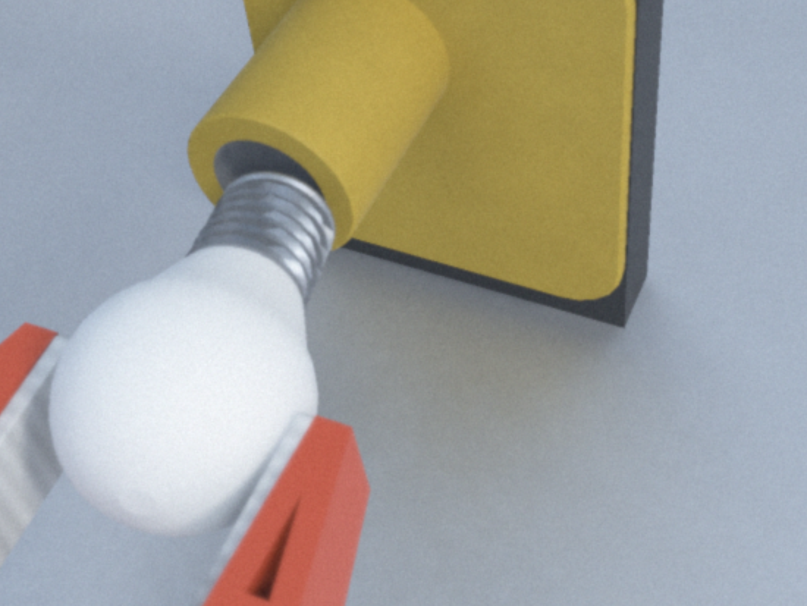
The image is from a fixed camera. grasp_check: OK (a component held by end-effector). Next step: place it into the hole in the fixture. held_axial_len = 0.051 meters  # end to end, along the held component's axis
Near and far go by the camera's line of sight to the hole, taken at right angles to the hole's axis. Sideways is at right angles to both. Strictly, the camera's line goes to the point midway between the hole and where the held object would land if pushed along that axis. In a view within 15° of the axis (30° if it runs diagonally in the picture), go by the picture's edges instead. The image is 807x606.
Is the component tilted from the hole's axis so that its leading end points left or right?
Left

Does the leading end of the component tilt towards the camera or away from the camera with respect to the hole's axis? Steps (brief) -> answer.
If it were straight, the component would be seen about 56° from end-on
It's seen about 42° from end-on
Its rear end leans 56 - 42 = 14° towards the camera, so its leading end points away from the camera
Answer: Away
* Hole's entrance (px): [269, 187]
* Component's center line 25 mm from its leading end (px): [217, 340]
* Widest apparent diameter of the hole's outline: 127 px
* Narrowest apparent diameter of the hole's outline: 72 px
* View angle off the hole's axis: 55°
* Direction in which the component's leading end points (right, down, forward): [0.14, -0.58, 0.80]
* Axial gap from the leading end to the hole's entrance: 3.8 mm
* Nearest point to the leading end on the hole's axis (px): [256, 206]
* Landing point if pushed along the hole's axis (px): [291, 199]
